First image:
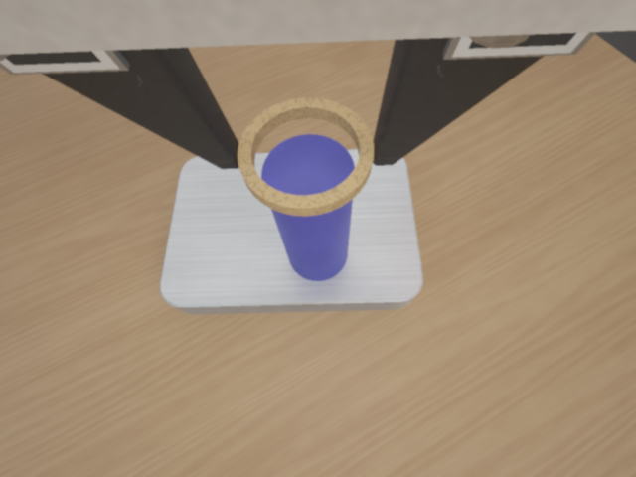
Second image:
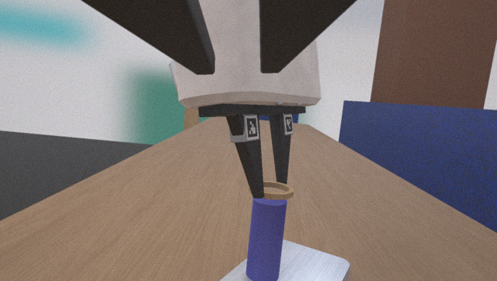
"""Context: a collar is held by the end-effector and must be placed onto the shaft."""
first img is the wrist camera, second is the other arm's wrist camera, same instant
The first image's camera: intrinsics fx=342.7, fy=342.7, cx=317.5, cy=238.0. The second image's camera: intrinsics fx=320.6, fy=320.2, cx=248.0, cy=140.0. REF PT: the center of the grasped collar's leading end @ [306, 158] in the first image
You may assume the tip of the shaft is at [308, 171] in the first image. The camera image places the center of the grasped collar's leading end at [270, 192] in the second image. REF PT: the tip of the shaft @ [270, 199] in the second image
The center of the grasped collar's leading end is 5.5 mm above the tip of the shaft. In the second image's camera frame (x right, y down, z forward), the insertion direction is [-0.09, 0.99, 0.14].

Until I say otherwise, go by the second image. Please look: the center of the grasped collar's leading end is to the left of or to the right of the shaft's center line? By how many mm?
0.0 mm
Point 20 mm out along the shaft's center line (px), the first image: [301, 116]
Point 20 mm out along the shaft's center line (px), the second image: [272, 173]
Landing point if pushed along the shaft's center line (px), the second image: [270, 199]
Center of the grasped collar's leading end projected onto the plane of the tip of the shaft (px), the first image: [308, 171]
